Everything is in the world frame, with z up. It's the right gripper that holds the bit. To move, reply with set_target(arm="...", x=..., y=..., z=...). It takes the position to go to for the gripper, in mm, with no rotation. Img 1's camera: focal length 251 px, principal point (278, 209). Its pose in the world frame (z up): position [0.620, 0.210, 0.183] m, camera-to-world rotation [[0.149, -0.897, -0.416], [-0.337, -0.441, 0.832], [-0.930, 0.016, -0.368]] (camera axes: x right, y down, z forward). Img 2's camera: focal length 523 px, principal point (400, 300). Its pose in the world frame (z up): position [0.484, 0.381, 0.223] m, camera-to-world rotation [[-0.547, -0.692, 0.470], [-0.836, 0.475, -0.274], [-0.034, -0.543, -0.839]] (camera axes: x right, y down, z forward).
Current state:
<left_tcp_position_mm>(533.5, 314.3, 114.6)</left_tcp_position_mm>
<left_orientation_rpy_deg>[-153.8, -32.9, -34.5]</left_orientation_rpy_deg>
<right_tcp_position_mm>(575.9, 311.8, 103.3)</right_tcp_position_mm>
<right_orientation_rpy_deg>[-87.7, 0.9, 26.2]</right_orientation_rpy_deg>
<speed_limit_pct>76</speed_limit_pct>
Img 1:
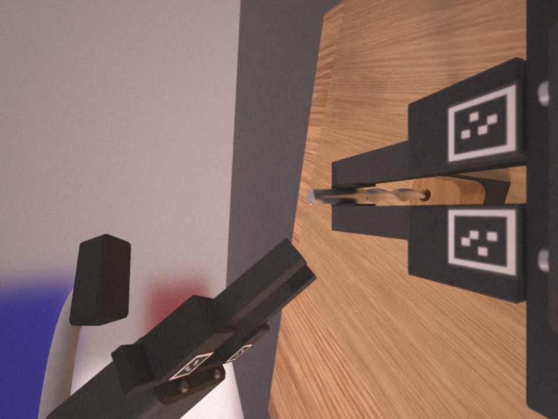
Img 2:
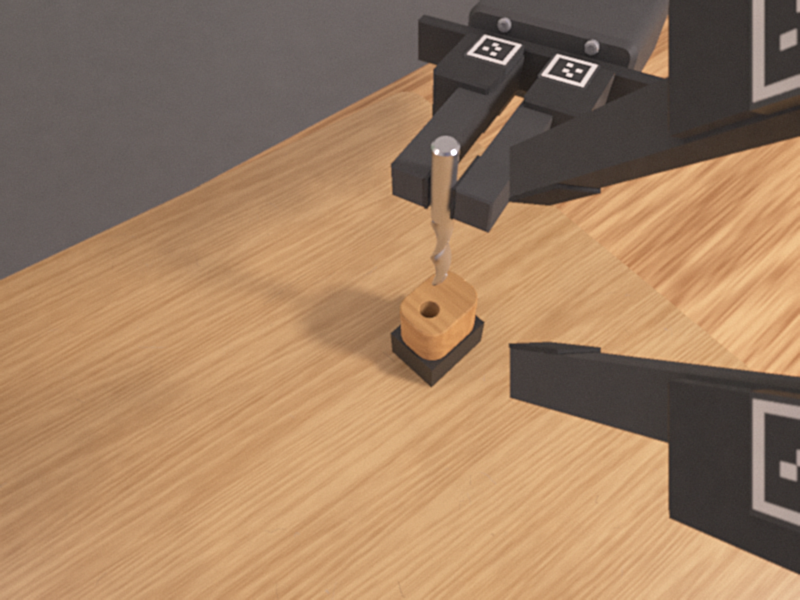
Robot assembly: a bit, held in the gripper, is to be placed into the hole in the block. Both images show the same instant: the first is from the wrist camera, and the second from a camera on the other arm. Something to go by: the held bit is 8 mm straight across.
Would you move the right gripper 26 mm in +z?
set_target(arm="right", x=575.9, y=311.8, z=129.3)
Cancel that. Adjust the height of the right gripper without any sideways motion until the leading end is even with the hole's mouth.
set_target(arm="right", x=575.9, y=311.8, z=90.4)
